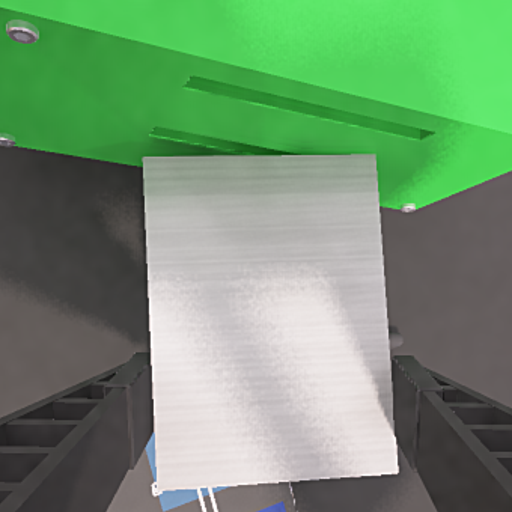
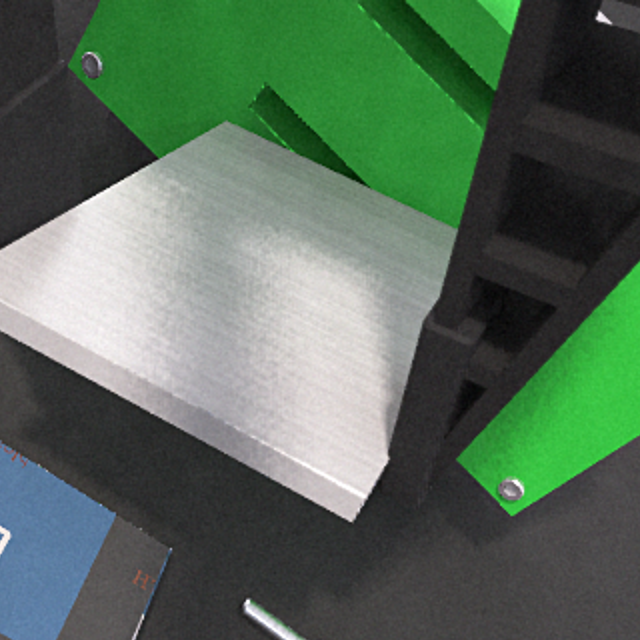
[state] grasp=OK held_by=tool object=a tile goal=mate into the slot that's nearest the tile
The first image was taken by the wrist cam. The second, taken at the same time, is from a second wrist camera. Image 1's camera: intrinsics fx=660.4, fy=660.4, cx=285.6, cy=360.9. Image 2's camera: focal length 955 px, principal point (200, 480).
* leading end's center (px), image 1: (260, 158)
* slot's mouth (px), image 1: (267, 153)
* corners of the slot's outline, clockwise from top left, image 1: (155, 127), (370, 168), (359, 174), (149, 135)
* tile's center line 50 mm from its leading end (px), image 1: (271, 336)
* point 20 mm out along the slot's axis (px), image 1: (266, 222)
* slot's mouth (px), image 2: (369, 208)
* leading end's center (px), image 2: (360, 196)
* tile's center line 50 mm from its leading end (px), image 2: (262, 288)
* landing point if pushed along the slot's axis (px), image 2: (365, 192)
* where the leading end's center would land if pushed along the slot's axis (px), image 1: (261, 149)
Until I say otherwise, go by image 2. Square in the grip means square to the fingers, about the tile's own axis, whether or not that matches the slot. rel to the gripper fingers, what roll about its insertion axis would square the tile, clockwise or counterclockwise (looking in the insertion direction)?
counterclockwise
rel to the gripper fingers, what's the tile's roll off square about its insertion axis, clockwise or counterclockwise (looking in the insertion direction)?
clockwise
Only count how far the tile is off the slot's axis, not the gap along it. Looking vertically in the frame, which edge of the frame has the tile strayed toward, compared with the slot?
The top edge
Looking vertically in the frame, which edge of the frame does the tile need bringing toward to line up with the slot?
The bottom edge
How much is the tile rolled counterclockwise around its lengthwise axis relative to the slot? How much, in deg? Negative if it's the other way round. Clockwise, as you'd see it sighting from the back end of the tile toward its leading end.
19
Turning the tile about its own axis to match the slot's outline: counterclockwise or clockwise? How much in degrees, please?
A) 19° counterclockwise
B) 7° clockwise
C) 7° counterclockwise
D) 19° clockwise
D
